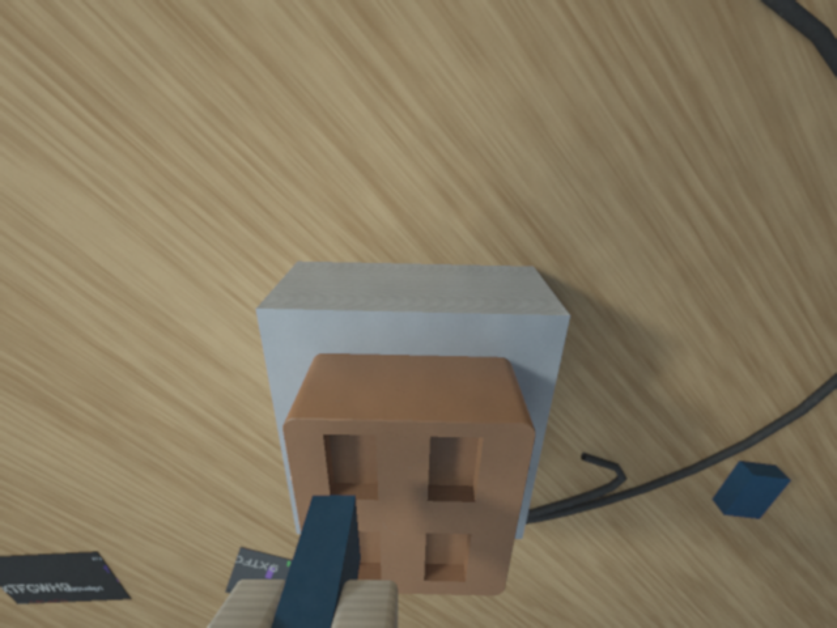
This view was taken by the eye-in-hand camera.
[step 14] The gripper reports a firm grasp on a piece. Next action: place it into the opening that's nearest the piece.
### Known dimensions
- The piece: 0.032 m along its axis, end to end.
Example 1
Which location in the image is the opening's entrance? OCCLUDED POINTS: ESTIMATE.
(351, 468)
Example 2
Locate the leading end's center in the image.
(337, 526)
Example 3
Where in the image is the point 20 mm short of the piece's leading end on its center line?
(318, 613)
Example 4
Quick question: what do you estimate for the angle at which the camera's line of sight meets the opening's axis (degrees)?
49 deg
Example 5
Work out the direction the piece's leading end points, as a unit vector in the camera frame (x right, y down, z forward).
[0.00, -0.37, 0.93]
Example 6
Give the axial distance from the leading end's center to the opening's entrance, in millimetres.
16.0 mm
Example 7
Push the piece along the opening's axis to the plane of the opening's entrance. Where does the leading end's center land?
(348, 474)
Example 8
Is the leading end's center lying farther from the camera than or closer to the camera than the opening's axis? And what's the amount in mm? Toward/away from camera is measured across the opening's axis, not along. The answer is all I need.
Farther, 2.5 mm
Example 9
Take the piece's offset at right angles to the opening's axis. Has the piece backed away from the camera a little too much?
Yes
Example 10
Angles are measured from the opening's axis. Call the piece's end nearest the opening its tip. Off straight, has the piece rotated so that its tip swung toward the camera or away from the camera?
Away from the camera
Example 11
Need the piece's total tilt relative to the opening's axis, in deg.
5 deg
